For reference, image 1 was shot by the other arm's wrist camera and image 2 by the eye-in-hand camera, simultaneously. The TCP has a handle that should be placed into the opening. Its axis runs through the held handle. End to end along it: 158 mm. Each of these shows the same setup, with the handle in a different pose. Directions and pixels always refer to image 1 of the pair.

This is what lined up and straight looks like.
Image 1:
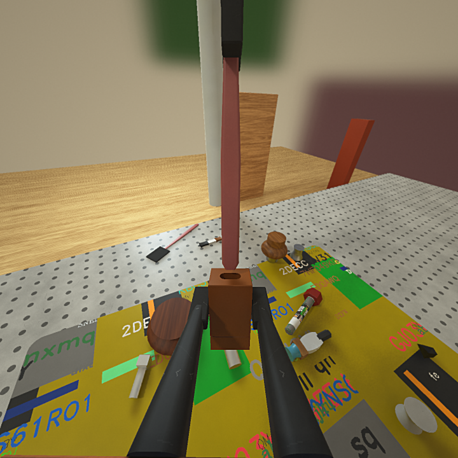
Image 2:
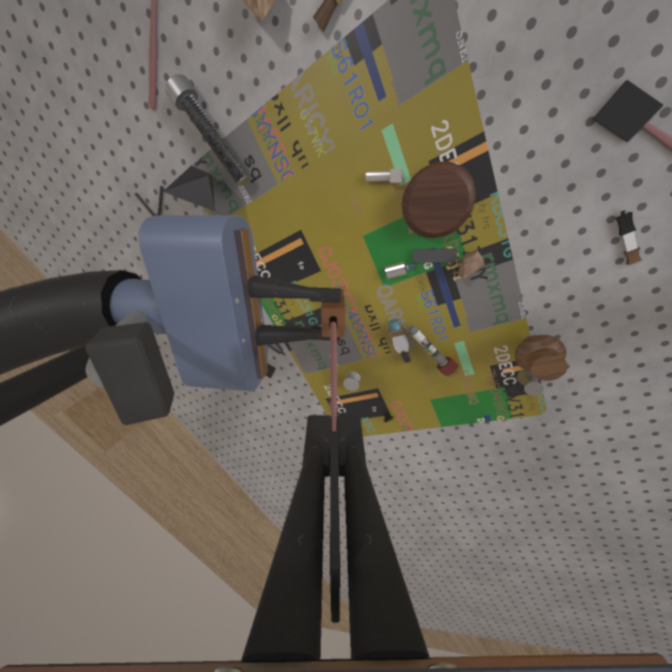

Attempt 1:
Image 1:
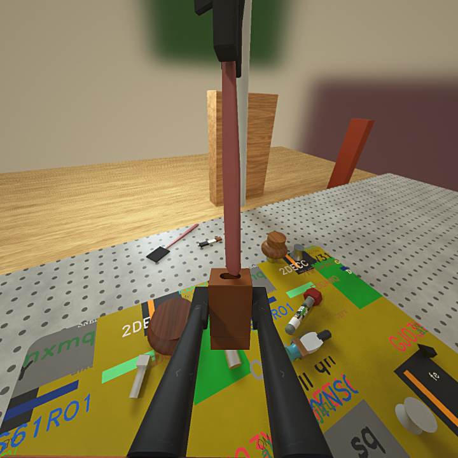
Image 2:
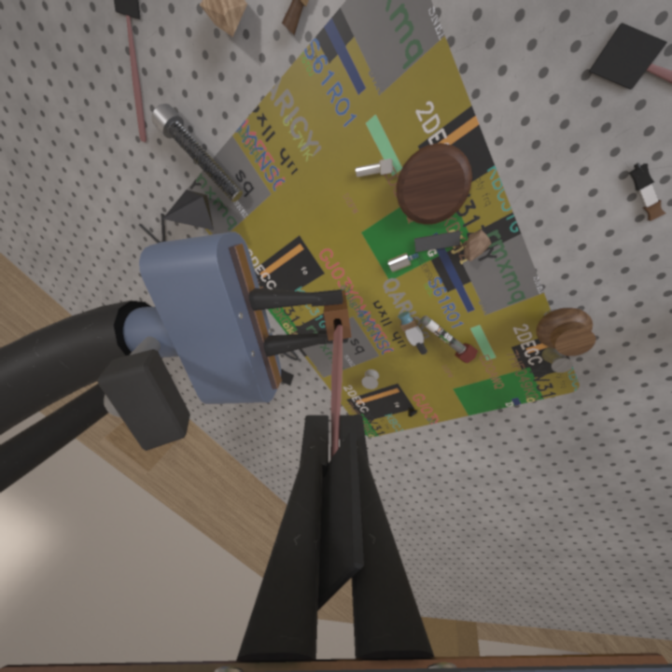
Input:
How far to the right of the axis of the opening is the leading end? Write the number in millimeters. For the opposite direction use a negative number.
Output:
1.8
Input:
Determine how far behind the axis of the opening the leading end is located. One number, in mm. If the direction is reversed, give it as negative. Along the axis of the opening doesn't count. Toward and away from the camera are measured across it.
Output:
0.0
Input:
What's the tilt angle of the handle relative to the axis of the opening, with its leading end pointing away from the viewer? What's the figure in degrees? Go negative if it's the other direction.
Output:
2
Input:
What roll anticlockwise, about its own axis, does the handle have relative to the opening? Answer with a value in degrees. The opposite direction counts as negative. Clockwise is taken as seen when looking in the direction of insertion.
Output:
-34
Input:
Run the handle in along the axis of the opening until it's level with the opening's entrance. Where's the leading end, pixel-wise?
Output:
[233, 276]

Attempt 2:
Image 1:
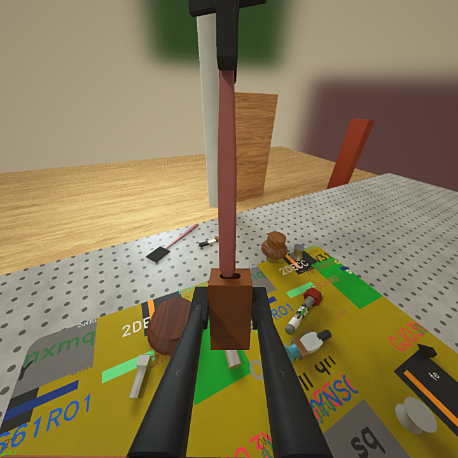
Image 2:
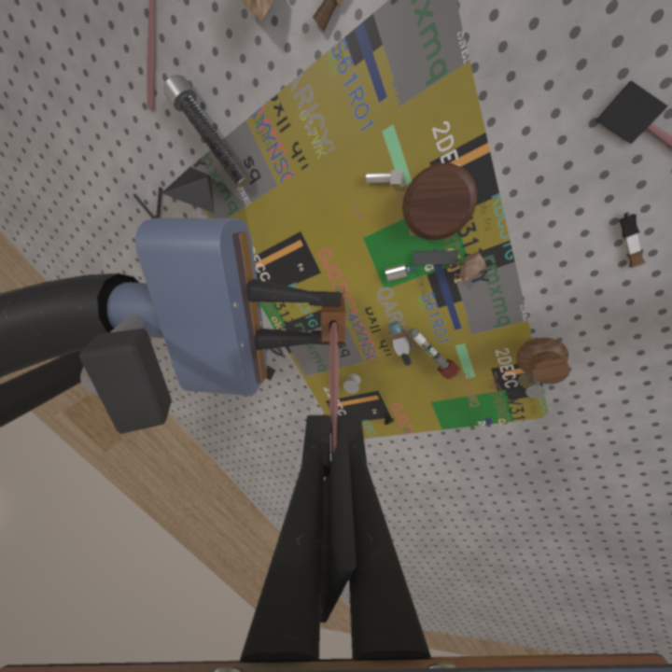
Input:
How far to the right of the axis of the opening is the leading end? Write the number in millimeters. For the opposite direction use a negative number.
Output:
-1.7
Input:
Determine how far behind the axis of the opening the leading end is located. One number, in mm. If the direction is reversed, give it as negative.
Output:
0.0
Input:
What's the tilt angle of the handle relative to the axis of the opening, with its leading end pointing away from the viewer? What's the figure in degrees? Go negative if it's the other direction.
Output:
0
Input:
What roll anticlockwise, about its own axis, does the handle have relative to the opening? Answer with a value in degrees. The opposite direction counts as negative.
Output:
-13
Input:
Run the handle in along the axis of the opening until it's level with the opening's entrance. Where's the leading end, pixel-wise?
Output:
[227, 275]
